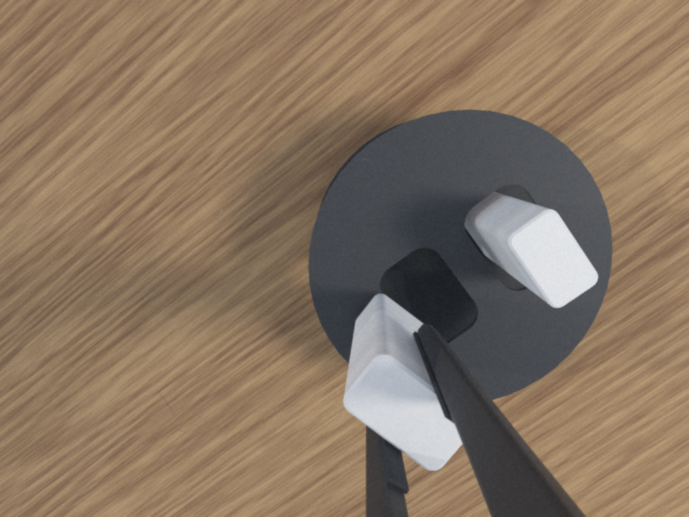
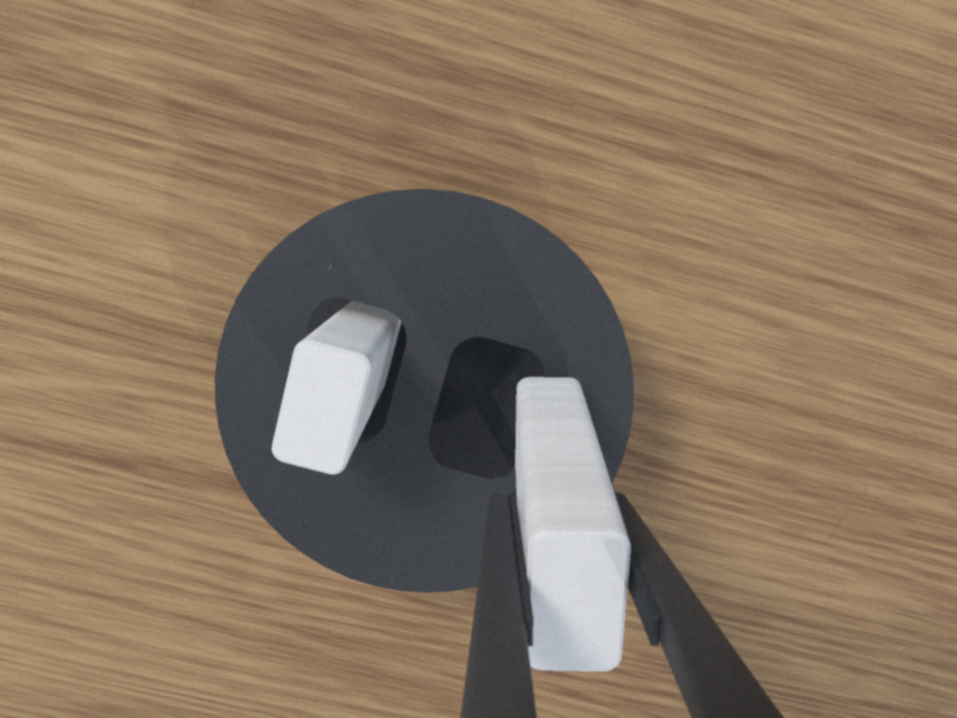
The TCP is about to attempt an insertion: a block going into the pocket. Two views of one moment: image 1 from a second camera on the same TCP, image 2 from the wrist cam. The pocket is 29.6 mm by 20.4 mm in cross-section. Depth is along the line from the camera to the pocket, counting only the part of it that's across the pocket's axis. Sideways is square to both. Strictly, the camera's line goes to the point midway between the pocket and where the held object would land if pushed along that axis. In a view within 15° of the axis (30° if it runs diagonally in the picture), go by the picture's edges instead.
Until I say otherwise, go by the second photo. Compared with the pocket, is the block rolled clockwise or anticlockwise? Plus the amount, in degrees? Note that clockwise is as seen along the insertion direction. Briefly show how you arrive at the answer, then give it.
Across its tip, its midline runs from (518, 426) to (576, 426)
Matched to the pocket, that would run from (519, 419) to (574, 434)
So it's rolled about 16° anticlockwise
So: Anticlockwise, 16°

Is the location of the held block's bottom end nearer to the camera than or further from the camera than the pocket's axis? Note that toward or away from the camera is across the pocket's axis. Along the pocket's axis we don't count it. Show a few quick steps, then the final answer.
The second photo: tip at (547, 426), pocket at (485, 409)
The first photo: tip at (395, 330), pocket at (429, 299)
Let g be the gap along the axis, d the offset away from the second photo's camera, and s the offset to the right in the second photo
s ≈ 11.9 mm
In the second photo it looks 4.4 mm out along the axis: 0.29 g + 0.95 d - 0.13 s = 4.4
In the first photo it looks 3.1 mm out along the axis: 0.35 g - 0.77 d + 0.53 s = 3.1
Solving: g = 2.8 mm, d = 5.4 mm
So: Further

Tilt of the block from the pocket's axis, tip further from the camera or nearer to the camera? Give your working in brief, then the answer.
Tip at (547, 426)
50 mm back along its center line: (572, 581)
If it were straight, that would be at (587, 543)
The difference has a component of 35.5 px further from the camera
At about 6.59 px/mm, that's 35.5 / 6.59 = 5.4 mm
Its rear end leans asin(5.4 / 50) = 6° that way, so its tip points nearer to the camera
So: Nearer
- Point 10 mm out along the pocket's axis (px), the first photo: (435, 310)
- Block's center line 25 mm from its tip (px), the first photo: (400, 358)
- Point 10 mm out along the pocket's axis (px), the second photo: (486, 424)
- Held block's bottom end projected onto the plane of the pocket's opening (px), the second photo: (545, 422)
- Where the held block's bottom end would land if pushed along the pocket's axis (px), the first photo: (394, 326)

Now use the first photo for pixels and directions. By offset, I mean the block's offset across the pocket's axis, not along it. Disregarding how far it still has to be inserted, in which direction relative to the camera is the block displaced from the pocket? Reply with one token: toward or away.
away

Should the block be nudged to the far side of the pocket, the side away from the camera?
No

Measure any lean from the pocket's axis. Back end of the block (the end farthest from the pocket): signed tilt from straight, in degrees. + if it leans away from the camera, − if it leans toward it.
-7°

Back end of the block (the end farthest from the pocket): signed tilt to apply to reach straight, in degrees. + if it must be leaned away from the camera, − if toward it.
7°
